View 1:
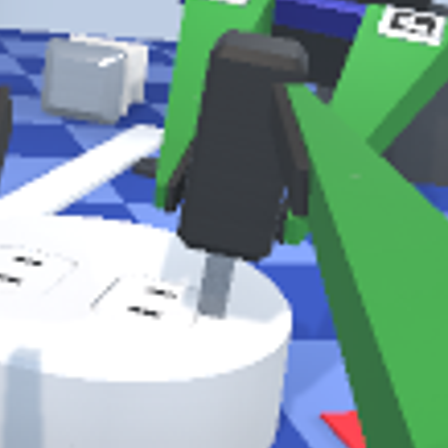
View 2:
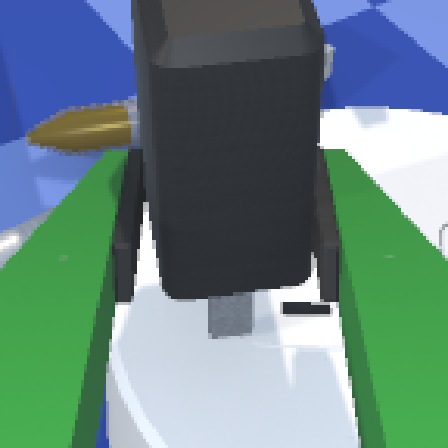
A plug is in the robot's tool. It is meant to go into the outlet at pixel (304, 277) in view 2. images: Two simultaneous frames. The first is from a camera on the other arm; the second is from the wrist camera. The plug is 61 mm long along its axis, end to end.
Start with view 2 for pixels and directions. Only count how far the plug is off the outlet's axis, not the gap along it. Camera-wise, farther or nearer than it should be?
Nearer
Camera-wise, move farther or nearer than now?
Farther
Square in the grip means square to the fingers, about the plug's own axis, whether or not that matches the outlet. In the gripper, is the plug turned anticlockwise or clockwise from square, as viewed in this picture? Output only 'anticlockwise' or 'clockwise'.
anticlockwise
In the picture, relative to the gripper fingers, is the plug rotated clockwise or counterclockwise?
It's rotated counterclockwise.
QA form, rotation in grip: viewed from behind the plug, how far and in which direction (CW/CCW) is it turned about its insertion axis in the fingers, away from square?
9° CCW
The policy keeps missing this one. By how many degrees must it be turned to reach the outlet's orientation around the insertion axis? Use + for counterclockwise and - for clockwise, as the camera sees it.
-9°
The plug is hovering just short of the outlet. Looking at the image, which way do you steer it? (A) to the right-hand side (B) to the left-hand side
A
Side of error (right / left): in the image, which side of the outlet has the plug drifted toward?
Left
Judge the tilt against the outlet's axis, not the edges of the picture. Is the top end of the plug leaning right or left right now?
Left
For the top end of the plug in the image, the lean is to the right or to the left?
left
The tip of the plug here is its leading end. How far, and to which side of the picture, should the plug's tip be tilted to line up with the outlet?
3° to the left
